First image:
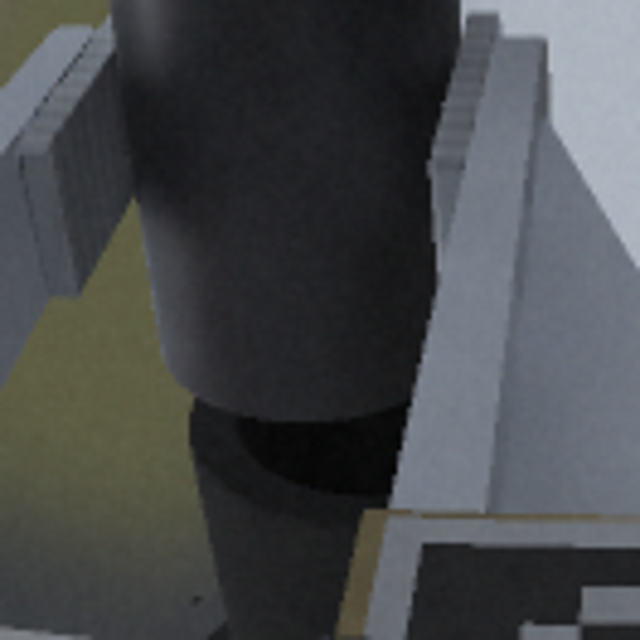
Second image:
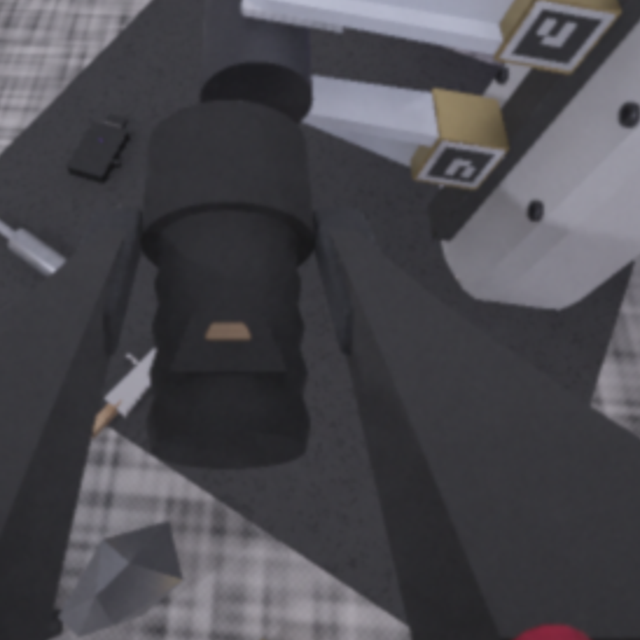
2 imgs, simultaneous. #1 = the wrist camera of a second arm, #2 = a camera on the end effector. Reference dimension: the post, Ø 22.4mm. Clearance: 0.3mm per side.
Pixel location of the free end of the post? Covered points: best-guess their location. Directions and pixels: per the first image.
(317, 326)

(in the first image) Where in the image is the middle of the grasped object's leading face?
(384, 403)

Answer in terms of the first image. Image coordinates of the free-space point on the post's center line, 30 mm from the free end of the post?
(357, 630)

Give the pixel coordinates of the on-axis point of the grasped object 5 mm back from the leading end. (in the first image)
(391, 456)

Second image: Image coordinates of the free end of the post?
(256, 101)

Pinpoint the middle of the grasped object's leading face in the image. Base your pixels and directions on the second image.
(227, 149)

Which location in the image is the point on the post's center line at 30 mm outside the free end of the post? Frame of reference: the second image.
(256, 234)

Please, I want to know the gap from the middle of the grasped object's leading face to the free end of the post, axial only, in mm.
10.3 mm

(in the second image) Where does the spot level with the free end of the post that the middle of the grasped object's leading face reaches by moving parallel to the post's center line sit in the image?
(228, 108)

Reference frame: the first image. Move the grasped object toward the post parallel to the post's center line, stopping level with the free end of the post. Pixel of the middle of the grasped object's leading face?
(373, 291)

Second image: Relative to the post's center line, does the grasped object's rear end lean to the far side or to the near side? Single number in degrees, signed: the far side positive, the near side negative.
+2

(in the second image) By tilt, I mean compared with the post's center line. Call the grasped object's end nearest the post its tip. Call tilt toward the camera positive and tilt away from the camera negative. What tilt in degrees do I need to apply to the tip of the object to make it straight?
-2°

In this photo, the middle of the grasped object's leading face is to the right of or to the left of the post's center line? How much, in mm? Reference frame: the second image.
Left, 5.5 mm

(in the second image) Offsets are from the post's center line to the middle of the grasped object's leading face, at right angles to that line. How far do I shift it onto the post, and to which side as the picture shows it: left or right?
5.5 mm to the right

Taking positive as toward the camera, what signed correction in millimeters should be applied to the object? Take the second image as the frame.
+2.2 mm

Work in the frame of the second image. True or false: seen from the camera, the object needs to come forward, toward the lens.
True

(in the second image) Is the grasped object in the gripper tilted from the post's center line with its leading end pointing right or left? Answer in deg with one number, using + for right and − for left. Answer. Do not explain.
-1
